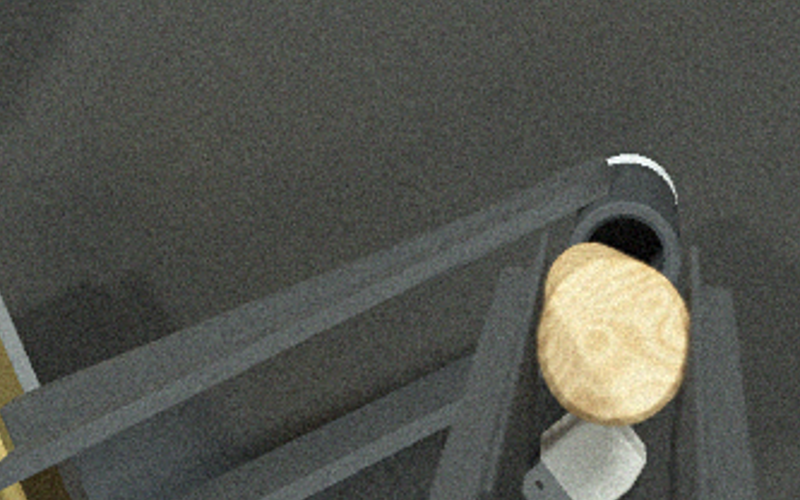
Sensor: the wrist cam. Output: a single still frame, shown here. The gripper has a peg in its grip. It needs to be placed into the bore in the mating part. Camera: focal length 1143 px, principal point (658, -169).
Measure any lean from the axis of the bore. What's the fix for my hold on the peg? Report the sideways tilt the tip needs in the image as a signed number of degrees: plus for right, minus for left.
3°
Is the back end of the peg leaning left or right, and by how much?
Right, 3°
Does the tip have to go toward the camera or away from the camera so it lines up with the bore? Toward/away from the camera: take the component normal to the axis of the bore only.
toward
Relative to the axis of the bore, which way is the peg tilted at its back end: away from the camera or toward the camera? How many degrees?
15 degrees toward
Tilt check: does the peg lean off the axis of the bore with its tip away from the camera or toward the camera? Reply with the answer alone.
away
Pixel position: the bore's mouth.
(624, 260)
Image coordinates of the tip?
(589, 288)
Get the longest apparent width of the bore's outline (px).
83
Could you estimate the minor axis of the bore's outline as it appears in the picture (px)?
81
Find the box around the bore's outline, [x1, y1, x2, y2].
[583, 219, 664, 302]
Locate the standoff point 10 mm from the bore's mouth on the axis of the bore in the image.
(622, 279)
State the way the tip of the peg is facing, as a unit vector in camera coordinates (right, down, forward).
[-0.08, 0.32, 0.94]
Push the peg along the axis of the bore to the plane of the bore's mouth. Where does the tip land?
(593, 263)
